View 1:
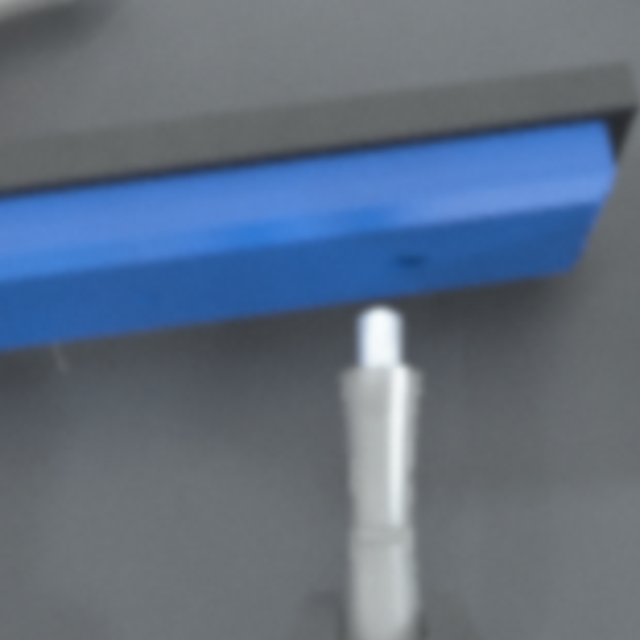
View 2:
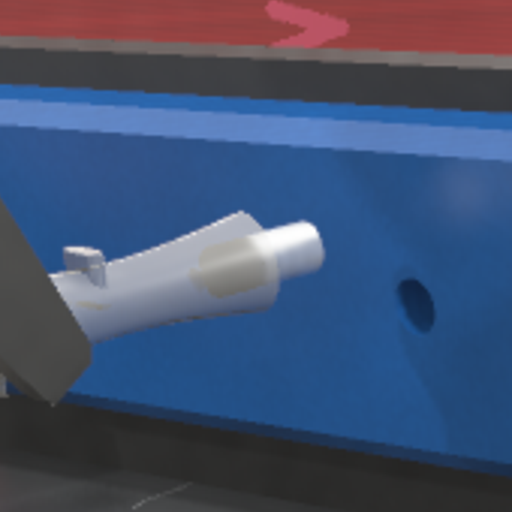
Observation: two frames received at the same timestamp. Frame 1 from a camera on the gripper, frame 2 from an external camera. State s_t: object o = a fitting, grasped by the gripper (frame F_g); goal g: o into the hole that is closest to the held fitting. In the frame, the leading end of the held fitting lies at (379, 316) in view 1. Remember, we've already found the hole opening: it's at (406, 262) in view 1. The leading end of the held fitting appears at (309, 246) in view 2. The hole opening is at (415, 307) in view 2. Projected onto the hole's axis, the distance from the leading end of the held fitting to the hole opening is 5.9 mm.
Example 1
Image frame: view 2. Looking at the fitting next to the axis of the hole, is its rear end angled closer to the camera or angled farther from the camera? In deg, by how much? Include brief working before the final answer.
If it were straight, the fitting would be seen about 51° from end-on
It's seen about 59° from end-on
Its rear end leans 59 - 51 = 8° farther from the camera, so its tip points closer to the camera
Final answer: 8° farther
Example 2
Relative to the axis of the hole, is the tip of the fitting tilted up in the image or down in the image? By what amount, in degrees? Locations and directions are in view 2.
1° down
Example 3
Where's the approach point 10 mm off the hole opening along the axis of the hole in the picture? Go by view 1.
(423, 373)
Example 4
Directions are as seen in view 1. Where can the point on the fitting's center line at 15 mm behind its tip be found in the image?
(381, 507)
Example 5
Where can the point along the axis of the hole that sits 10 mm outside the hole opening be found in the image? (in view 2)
(306, 341)
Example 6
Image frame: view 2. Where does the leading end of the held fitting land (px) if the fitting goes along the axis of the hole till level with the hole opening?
(373, 227)
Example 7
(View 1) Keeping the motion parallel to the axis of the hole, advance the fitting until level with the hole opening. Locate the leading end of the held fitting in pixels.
(370, 249)
